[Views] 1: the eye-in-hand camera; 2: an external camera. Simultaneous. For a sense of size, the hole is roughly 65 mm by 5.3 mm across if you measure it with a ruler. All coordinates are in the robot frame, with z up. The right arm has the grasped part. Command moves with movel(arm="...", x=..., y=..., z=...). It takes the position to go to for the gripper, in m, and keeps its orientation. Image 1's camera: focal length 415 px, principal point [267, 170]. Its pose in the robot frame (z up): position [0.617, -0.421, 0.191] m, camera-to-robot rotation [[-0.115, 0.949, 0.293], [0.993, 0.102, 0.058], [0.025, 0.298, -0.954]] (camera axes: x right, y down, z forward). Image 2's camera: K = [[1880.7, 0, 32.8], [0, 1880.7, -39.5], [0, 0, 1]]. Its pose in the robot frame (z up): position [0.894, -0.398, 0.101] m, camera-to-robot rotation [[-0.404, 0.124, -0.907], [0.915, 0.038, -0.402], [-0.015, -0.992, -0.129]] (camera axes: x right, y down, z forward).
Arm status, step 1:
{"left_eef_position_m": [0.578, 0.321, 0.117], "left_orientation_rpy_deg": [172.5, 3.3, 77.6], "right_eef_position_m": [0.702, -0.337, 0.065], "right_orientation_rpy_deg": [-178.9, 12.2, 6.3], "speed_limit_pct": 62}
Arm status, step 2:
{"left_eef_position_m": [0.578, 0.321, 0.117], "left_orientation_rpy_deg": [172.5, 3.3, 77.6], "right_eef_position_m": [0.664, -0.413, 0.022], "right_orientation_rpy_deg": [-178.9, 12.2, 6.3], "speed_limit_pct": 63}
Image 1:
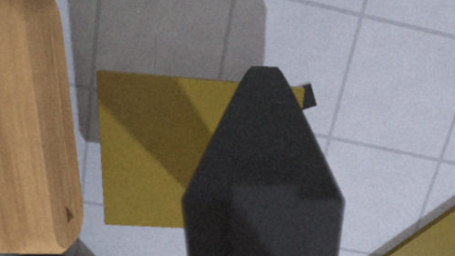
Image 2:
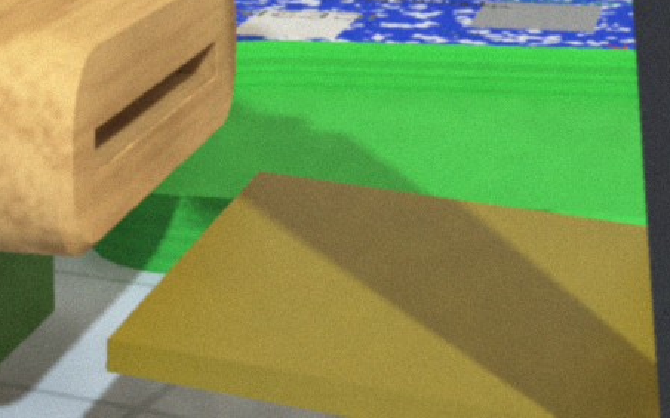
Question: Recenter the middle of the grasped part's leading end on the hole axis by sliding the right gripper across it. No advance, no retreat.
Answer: movel(arm="right", x=0.652, y=-0.414, z=0.041)

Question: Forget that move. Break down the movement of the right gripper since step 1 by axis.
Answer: [-0.038, -0.076, -0.043]

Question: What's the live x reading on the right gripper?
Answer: 0.664

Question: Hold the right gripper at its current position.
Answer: movel(arm="right", x=0.664, y=-0.413, z=0.022)
